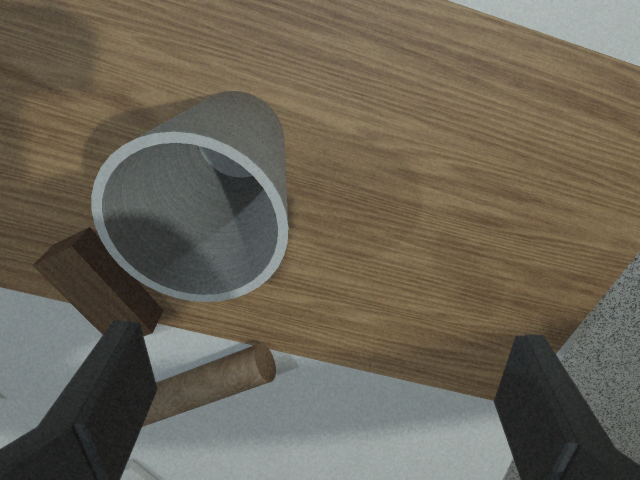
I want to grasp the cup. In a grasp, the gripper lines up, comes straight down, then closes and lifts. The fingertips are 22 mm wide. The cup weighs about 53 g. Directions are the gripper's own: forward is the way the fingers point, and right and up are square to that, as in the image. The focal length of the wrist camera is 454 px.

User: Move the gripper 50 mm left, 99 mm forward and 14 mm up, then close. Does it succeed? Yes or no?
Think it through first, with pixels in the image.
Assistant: Open fingertips: (105, 142) and (308, 148)
Their height above the table: 48 mm
Way in: clear.
The fingers overlap it by 40 mm from their tips.
Width at the pads: 62 mm
Once gripped, the pads press on it about 5° from head-on.
Weight: about 53 g
Center of mass: (220, 172), 15 mm horizontally from the middle of where it's gripped
The pads can hold that.
Answer: Yes
